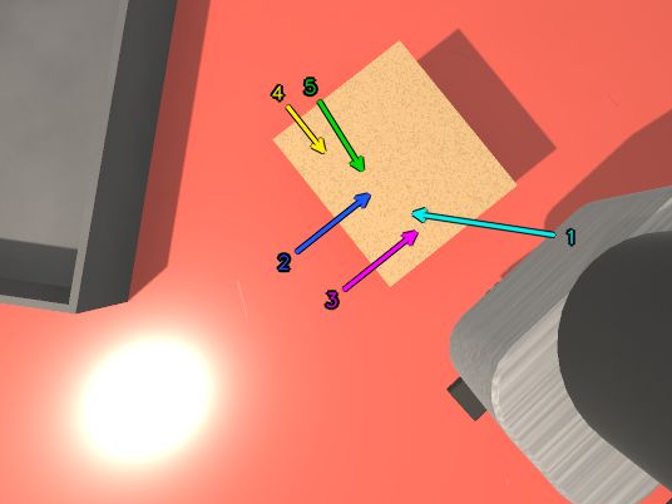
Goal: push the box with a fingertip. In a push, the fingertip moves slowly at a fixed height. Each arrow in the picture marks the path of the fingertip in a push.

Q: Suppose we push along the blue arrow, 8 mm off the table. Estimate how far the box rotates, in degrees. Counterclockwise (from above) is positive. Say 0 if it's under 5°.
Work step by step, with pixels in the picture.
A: The push goes from [297, 251] to [367, 195].
In the picture, it goes mostly right.
The center of mass is at [390, 173]. Projected to the push's height, it's at [387, 180].
The push's line passes through the center of mass.
Pushing right, through the center of mass, slides it with almost no turn.
Answer: 0
